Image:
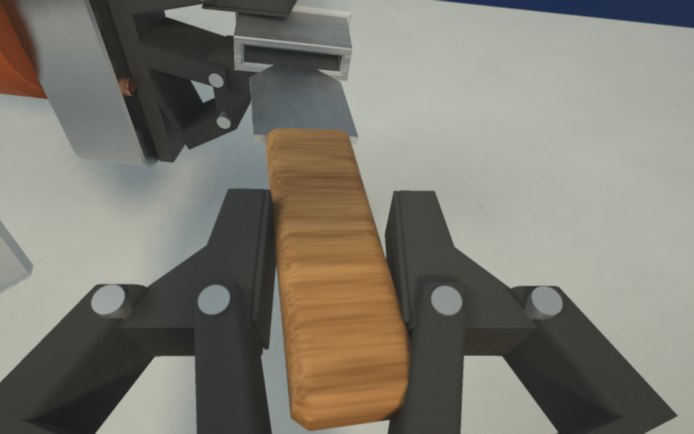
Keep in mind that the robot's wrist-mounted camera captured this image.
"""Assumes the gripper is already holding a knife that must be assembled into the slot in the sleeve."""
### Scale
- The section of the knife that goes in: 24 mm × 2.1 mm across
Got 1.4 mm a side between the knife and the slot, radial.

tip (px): (293, 67)
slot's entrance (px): (293, 60)
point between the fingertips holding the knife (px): (332, 213)
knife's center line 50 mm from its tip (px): (317, 194)
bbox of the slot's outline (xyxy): [243, 46, 342, 72]
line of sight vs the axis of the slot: 27°
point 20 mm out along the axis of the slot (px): (292, 100)
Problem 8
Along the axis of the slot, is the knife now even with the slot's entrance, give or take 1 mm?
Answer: yes
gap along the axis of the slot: 0.7 mm
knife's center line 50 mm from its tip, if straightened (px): (292, 192)
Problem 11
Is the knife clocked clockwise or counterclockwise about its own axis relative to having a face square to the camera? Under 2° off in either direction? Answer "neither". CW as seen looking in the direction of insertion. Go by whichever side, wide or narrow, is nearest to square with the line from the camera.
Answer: clockwise
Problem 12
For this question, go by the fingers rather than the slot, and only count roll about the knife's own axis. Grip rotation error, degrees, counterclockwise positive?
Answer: -8°
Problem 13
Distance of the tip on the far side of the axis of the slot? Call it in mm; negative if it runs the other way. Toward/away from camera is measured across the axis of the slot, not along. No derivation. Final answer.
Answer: 1.9
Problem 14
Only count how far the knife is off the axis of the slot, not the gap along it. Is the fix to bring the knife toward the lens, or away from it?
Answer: Toward the lens, 1.9 mm.
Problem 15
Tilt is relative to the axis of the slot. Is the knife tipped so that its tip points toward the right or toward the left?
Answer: Its tip points toward the left.
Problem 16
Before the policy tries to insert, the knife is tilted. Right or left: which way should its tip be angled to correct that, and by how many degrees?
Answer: Right, 6 degrees
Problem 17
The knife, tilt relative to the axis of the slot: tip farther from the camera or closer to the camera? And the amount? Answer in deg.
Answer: closer, 1°
